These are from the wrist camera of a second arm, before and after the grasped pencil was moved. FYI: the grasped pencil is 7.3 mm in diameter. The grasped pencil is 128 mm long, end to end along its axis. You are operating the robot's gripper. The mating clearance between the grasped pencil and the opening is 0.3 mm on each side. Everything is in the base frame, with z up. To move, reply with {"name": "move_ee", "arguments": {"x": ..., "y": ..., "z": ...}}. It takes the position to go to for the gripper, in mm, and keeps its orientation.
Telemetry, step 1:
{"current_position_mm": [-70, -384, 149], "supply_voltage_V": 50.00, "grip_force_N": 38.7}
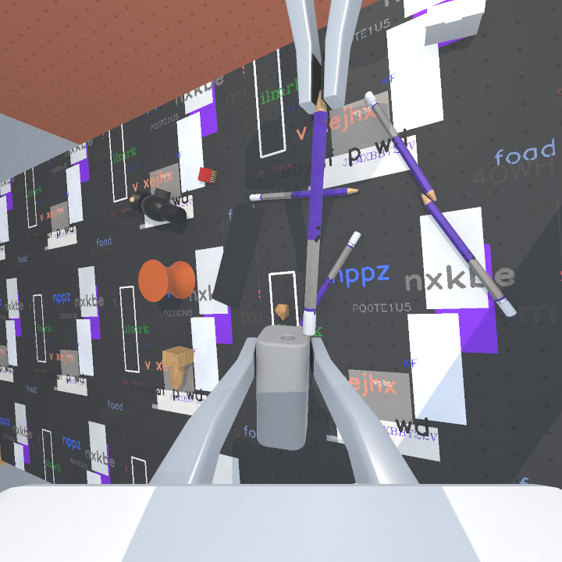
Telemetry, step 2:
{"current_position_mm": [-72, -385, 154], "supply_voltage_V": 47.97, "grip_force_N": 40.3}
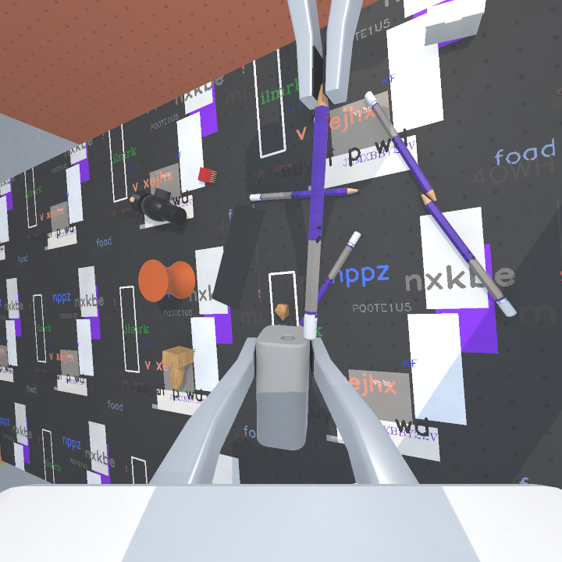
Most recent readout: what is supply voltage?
47.97 V
